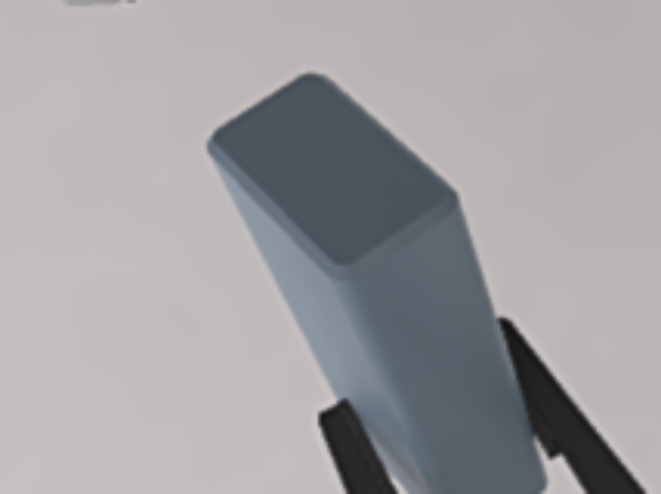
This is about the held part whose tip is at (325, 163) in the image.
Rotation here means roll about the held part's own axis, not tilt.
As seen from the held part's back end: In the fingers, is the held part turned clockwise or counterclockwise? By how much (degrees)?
11° clockwise
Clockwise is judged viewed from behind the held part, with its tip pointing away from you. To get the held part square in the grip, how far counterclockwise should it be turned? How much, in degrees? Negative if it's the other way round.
+11
